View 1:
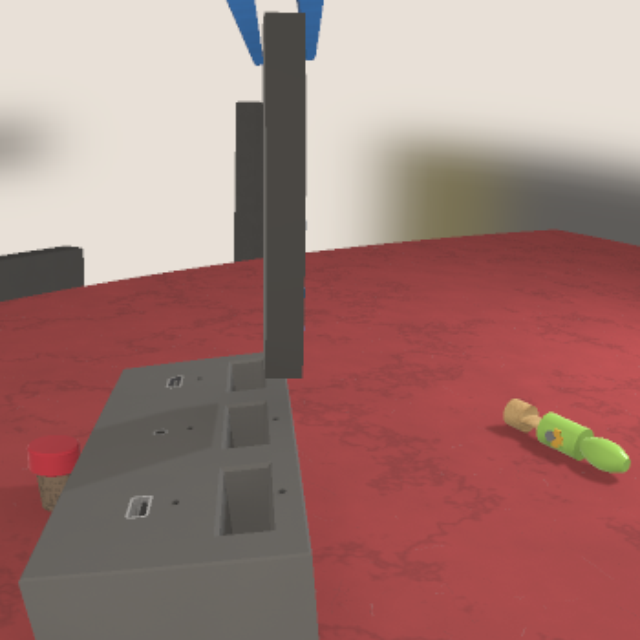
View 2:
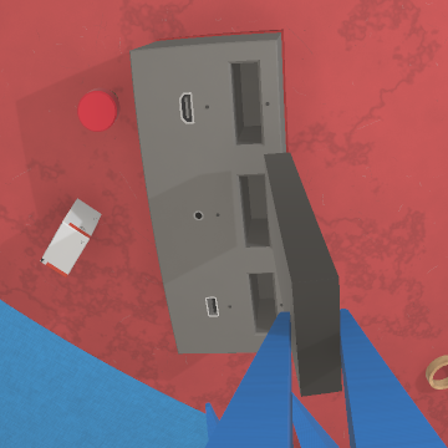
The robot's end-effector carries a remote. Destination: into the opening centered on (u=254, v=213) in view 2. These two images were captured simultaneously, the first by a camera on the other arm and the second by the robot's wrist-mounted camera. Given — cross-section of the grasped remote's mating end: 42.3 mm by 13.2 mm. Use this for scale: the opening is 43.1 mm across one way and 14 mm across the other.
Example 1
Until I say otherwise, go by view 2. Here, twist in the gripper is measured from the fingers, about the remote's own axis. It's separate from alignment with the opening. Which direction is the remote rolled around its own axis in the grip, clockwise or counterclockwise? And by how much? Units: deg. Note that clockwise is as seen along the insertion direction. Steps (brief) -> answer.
Across its tip, its midline runs from (266, 194) to (292, 192)
Square in the fingers, that would run from (266, 194) to (292, 192)
So it's rolled about 0°
=> 0°

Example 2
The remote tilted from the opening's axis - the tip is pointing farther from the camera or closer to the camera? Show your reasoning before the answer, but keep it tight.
Tip at (279, 193)
50 mm back along its center line: (289, 234)
If it were straight, that would be at (275, 236)
The difference has a component of 3.8 px closer to the camera
At about 2.13 px/mm, that's 3.8 / 2.13 = 1.8 mm
Its back end leans asin(1.8 / 50) = 2° that way, so its tip points farther from the camera
=> farther

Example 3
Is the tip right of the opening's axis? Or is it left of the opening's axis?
right

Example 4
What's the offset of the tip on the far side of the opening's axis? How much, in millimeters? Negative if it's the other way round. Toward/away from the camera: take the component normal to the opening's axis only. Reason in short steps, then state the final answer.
View 2: tip at (279, 193), opening at (254, 213)
View 1: tip at (281, 362), opening at (245, 422)
Let g be the gap along the axis, d the offset away from view 2's camera, and s the offset to the right in view 2
s ≈ 11.6 mm
In view 2 it looks -12.6 mm out along the axis: 0.41 g + 0.91 d - 0.04 s = -12.6
In view 1 it looks 21.0 mm out along the axis: 0.94 g - 0.34 d - 0.09 s = 21.0
Solving: g = 16.0 mm, d = -20.6 mm
=> -20.6
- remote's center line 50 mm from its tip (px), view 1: (282, 230)
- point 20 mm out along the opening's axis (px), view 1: (238, 370)
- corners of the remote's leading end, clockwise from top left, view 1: (263, 347), (295, 348), (302, 378), (265, 378)
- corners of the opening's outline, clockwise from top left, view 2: (238, 177), (264, 175), (269, 247), (245, 248)
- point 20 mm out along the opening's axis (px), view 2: (251, 228)
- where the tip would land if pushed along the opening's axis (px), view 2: (280, 182)
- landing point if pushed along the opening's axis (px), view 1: (286, 402)
